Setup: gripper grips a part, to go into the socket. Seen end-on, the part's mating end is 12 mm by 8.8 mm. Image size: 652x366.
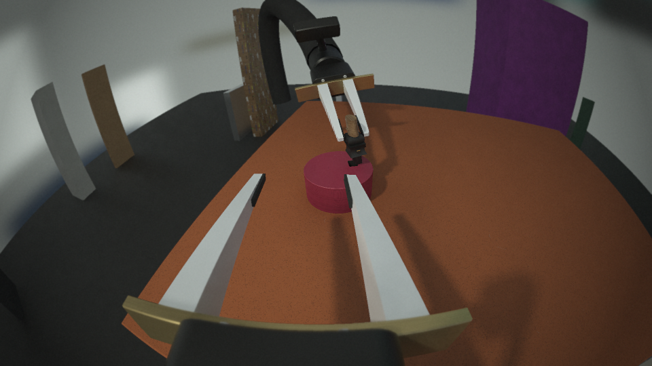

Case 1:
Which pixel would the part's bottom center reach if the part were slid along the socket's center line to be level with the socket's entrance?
(357, 162)
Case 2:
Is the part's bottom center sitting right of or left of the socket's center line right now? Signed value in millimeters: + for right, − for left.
5.5
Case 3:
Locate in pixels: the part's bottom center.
(357, 162)
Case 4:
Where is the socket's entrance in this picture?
(352, 163)
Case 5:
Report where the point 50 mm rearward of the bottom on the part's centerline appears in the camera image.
(351, 123)
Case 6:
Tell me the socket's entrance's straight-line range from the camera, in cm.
29.0 cm
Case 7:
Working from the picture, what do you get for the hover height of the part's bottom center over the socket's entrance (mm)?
1.1 mm
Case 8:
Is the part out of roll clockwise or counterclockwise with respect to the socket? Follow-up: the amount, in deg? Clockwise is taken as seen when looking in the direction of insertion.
Can't tell exactly from this view: somewhere between 4° clockwise and 42° counterclockwise. I'd look again from closer, or from another side.
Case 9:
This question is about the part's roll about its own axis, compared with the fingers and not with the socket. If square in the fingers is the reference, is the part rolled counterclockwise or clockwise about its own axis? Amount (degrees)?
Hard to tell from this view: somewhere between 25° clockwise and 20° counterclockwise. A closer look or another angle would help.
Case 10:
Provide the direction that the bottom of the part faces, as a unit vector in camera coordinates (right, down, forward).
[0.19, 0.82, 0.55]
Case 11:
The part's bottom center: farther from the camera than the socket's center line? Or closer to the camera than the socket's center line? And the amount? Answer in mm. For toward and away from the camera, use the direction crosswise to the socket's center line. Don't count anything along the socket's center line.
Hard to tell from this view: probably between 7.0 mm closer and 3.0 mm farther. A closer look or another angle would help.
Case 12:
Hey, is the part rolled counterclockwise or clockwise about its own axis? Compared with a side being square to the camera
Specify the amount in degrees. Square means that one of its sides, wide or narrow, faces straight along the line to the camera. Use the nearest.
Can't tell exactly from this view: probably between 1° counterclockwise and 46° counterclockwise. I'd look again from closer, or from another side.
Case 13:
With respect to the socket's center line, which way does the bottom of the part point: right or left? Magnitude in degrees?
Right, 8°
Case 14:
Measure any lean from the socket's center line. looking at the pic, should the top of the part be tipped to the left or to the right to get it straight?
right
